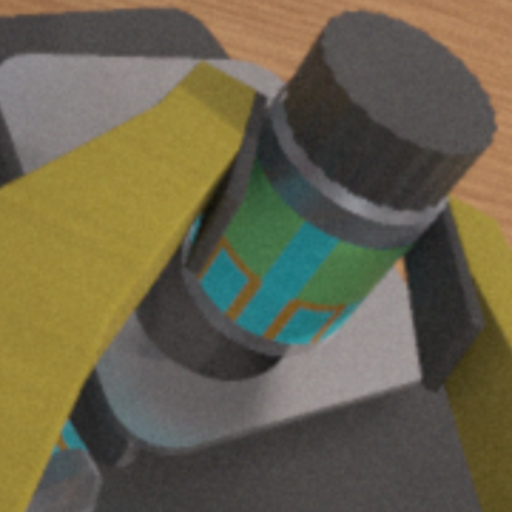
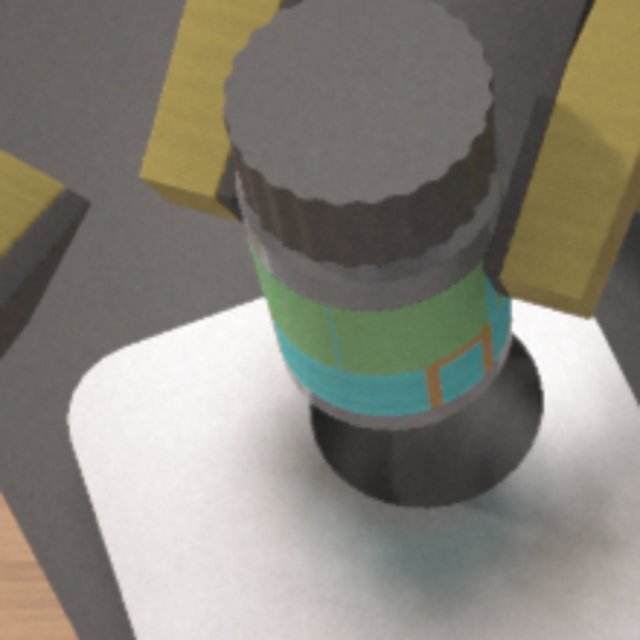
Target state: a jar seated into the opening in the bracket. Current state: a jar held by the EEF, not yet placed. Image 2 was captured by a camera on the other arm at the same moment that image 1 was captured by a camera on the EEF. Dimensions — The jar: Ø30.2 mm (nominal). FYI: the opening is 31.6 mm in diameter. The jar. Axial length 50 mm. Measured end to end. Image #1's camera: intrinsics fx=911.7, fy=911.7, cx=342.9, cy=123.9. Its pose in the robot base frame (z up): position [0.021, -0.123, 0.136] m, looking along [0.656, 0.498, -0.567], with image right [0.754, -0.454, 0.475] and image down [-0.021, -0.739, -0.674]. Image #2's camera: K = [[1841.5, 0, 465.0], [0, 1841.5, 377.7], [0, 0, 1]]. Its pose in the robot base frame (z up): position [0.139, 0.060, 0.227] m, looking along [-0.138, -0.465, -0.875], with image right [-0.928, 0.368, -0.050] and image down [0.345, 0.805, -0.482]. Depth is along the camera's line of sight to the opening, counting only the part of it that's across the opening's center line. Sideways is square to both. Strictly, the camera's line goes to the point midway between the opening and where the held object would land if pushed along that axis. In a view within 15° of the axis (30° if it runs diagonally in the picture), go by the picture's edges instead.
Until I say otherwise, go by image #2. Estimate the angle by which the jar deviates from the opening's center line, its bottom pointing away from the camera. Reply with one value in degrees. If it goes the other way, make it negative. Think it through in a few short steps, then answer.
Bottom at (396, 333)
50 mm back along its center line: (357, 94)
If it were straight, that would be at (357, 94)
The difference has a component of 0.0 px further from the camera
At about 7.55 px/mm, that's 0.0 / 7.55 = 0.0 mm
Its top leans asin(0.0 / 50) = 0° that way
Answer: 0

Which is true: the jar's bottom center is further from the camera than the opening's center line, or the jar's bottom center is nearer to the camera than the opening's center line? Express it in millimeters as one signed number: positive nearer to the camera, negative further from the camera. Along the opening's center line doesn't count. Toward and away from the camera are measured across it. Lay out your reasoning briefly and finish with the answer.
Image #2: bottom at (396, 333), opening at (426, 401)
Image #1: bottom at (259, 284), opening at (215, 302)
Let g be the gap along the axis, d the offset away from image #2's camera, and s the offset to the right in image #2
s ≈ -2.5 mm
In image #2 it looks 9.3 mm out along the axis: 0.48 g + 0.88 d + 0.01 s = 9.3
In image #1 it looks 6.7 mm out along the axis: 0.67 g - 0.57 d - 0.47 s = 6.7
Solving: g = 11.8 mm, d = 4.2 mm
Answer: -4.2

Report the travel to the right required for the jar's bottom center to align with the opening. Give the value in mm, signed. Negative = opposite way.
2.5
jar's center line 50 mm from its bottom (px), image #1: (410, 80)
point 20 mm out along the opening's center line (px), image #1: (262, 235)
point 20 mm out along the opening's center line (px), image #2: (415, 325)
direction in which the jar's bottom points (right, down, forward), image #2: [0.05, 0.48, 0.87]
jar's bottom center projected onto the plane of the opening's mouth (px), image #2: (403, 377)
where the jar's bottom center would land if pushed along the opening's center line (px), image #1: (232, 322)

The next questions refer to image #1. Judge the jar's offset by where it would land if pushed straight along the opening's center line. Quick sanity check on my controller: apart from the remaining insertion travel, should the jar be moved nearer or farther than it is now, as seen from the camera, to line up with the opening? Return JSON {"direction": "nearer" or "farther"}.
{"direction": "farther"}
